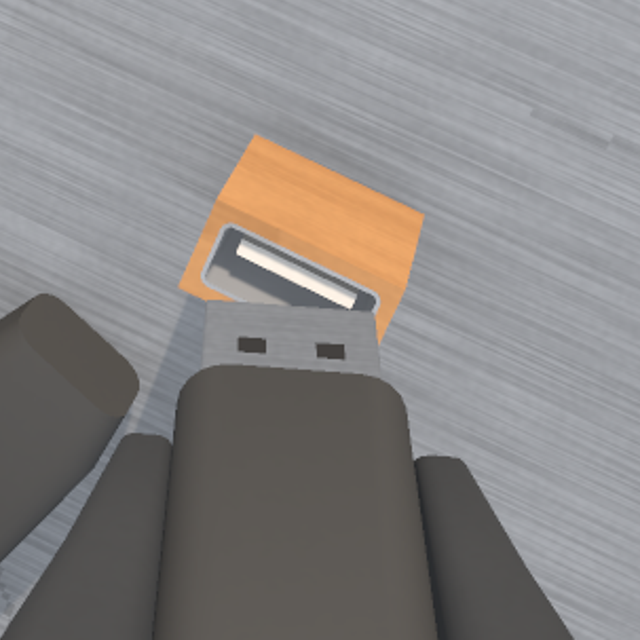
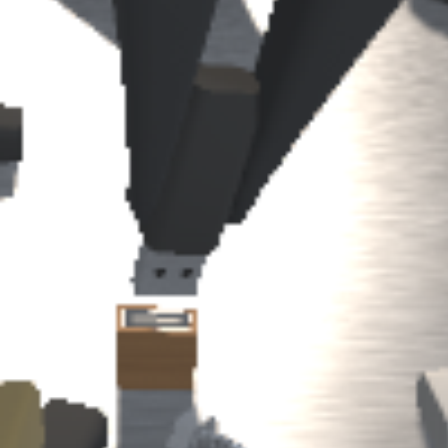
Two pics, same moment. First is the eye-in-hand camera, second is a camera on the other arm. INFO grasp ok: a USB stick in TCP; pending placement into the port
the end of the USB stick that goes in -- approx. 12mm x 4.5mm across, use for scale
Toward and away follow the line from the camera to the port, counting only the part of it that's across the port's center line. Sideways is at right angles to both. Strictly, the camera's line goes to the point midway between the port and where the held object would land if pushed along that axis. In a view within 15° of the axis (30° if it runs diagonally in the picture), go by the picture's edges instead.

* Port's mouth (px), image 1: (289, 288)
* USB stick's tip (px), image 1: (287, 332)
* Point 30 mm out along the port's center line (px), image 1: (193, 518)
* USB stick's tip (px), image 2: (162, 289)
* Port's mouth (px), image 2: (156, 318)
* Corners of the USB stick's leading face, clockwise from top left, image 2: (129, 281), (189, 281), (196, 296), (135, 296)
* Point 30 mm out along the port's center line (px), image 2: (159, 186)
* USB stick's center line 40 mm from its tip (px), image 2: (215, 109)
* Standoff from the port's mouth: 6.8 mm
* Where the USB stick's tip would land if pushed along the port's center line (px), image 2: (162, 317)
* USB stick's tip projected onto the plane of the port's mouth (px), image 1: (304, 290)
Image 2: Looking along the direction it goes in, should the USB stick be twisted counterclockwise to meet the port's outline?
No.
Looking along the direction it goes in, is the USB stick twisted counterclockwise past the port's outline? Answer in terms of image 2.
Yes.
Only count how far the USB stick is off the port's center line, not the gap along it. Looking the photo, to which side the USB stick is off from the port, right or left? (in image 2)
Right
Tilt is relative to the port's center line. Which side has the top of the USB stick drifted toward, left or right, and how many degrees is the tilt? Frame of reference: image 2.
Right, 12°
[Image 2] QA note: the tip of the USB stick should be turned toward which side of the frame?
Right
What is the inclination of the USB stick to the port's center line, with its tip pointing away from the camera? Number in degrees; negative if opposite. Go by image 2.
0
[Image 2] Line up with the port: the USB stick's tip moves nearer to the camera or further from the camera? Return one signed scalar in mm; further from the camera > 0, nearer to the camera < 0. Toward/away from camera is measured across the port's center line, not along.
-0.4
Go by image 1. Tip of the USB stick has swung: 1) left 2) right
1
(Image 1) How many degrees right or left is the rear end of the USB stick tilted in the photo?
12° right.
